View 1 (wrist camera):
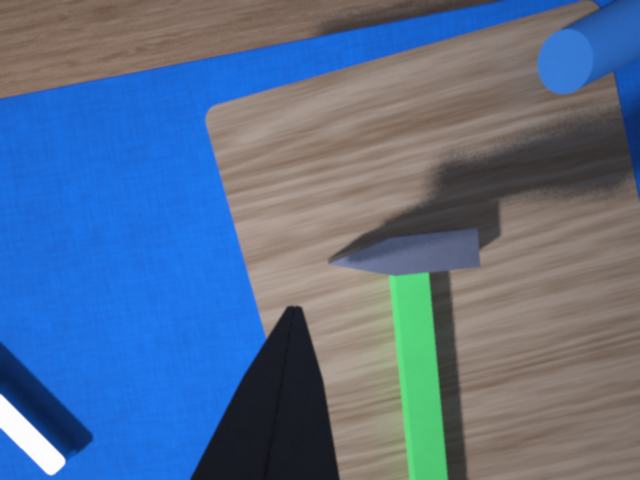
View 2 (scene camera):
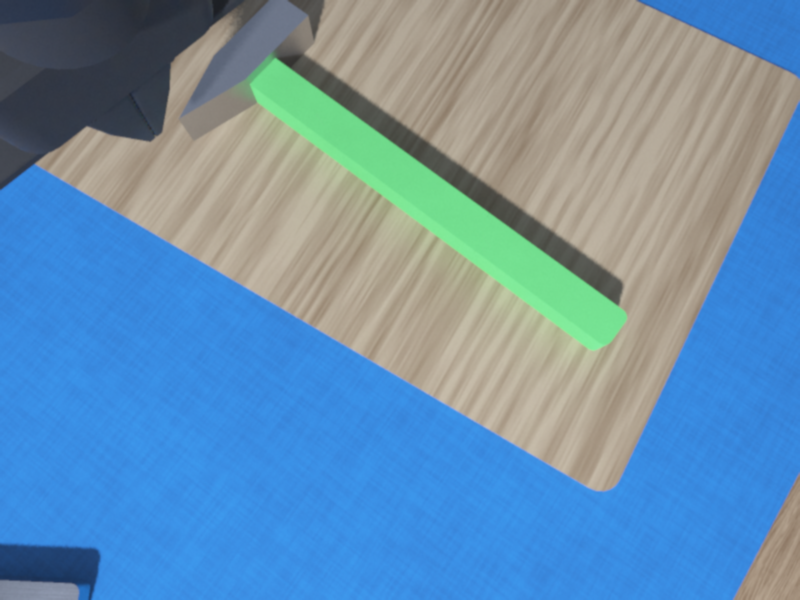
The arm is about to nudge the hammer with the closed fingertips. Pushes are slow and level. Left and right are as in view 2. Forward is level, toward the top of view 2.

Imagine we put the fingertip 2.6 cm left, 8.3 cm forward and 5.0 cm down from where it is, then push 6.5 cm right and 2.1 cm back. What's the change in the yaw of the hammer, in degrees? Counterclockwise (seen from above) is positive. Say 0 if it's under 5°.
0
